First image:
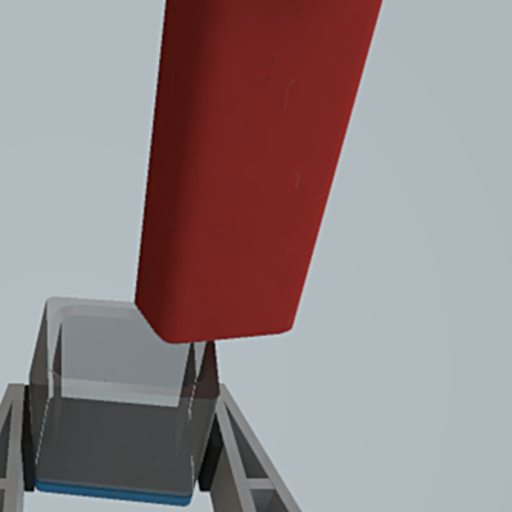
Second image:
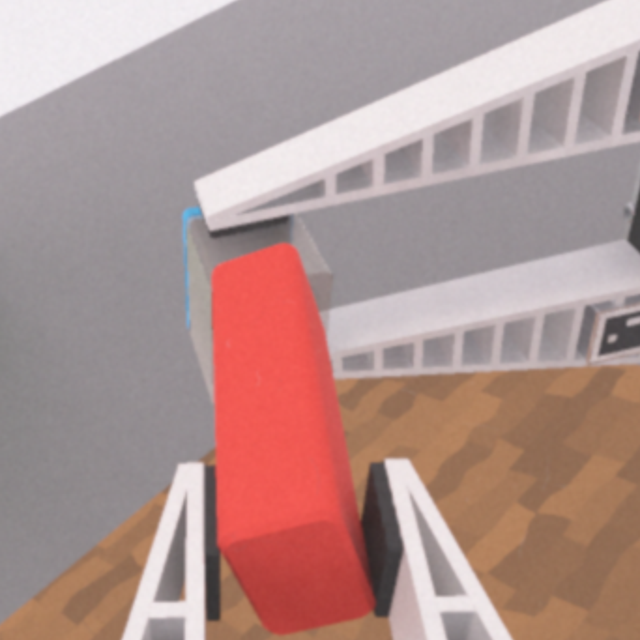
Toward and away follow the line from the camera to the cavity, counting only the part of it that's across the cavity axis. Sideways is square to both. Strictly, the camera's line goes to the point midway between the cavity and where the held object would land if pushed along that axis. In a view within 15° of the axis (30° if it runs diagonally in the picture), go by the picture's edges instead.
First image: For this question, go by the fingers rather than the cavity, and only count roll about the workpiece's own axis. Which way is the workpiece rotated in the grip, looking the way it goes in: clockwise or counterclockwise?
counterclockwise
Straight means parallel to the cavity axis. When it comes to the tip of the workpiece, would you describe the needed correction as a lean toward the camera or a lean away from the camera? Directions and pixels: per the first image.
Away
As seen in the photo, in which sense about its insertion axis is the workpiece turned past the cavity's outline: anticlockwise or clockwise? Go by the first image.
anticlockwise
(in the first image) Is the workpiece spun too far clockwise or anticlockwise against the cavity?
anticlockwise
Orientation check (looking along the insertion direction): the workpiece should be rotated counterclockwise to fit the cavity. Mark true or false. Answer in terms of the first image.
False
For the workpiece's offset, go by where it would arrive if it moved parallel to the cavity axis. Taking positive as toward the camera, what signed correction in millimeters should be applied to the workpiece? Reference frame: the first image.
+3.5 mm
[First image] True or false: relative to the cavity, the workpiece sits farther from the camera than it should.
True
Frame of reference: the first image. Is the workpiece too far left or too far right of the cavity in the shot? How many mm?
Right, 13.8 mm
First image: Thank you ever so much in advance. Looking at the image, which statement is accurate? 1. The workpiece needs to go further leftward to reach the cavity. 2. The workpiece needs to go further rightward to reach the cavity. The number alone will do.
1
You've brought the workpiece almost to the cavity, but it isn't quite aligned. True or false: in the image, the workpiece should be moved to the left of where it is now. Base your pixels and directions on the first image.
True
